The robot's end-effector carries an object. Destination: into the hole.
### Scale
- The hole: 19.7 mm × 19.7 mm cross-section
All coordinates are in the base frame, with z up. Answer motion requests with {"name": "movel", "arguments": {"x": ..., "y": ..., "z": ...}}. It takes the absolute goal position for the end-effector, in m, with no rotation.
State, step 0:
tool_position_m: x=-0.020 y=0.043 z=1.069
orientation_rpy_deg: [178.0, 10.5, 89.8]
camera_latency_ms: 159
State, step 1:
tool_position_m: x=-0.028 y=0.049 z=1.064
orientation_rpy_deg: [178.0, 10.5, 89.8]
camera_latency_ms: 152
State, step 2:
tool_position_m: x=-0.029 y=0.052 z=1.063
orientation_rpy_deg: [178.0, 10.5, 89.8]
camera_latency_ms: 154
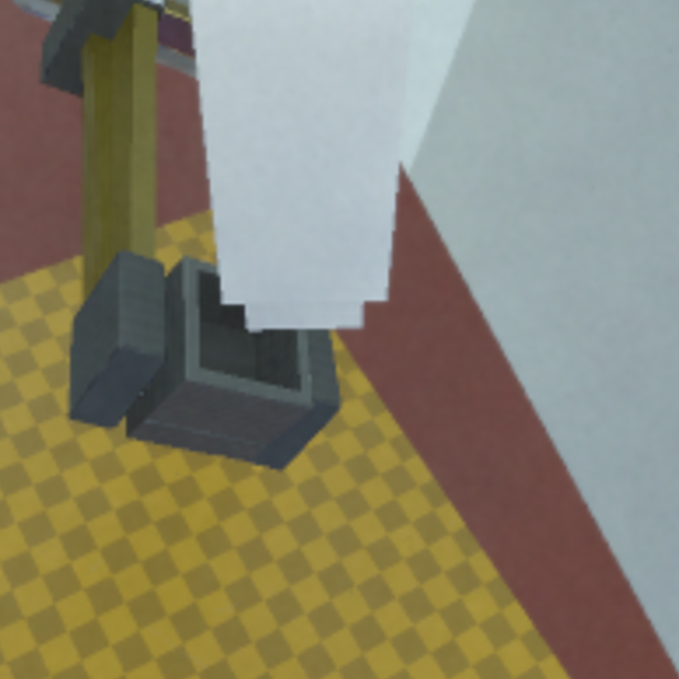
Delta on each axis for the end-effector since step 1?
x=-0.001 y=0.003 z=-0.001

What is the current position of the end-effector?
x=-0.029 y=0.052 z=1.063

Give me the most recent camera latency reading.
154 ms
